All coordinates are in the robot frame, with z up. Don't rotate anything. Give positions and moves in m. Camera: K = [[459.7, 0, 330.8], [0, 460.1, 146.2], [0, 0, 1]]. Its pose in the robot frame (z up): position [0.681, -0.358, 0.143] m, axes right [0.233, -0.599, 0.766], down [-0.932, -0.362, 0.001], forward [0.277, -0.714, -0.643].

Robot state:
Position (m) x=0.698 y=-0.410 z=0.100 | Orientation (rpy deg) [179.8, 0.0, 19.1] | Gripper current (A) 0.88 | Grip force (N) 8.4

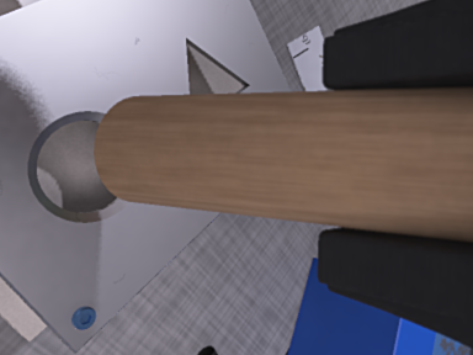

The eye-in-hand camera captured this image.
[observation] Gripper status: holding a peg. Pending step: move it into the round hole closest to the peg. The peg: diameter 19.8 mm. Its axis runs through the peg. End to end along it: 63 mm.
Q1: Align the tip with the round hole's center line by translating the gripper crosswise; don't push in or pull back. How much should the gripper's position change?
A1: x=-0.003 y=-0.002 z=0.000

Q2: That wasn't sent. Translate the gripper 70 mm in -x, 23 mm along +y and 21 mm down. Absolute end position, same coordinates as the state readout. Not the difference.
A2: x=0.628 y=-0.387 z=0.079
